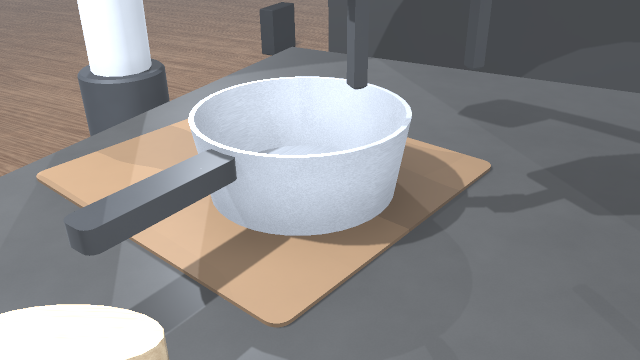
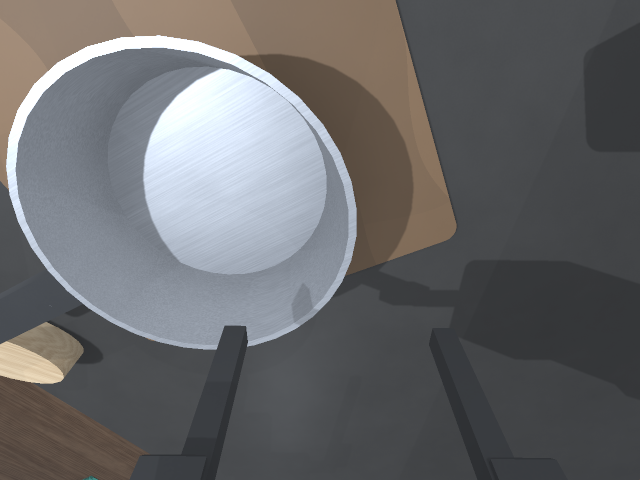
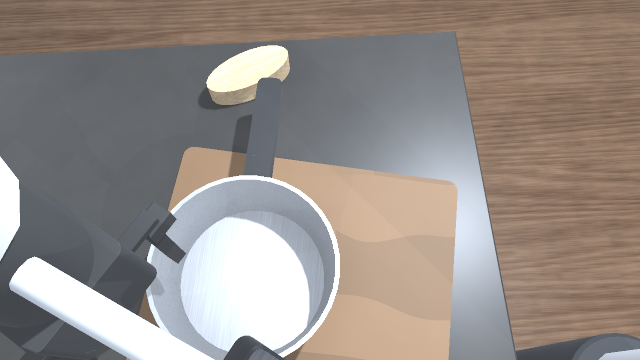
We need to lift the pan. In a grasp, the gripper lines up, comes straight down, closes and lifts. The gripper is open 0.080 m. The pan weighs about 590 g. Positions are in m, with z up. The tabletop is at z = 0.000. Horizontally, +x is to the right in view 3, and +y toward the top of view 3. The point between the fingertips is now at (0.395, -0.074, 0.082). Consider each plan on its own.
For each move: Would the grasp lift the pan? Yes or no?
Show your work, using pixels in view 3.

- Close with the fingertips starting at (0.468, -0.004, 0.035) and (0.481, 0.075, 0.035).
Open fingertips: (255, 229) and (274, 144)
Their height above the table: 0.035 m
Way in: a finger hits the pan at (269, 132).
Answer: No

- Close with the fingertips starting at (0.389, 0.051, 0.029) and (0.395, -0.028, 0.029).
Open fingertips: (170, 172) and (166, 260)
Their height above the table: 0.029 m
Way in: a finger hits the pan at (153, 254).
Answer: No
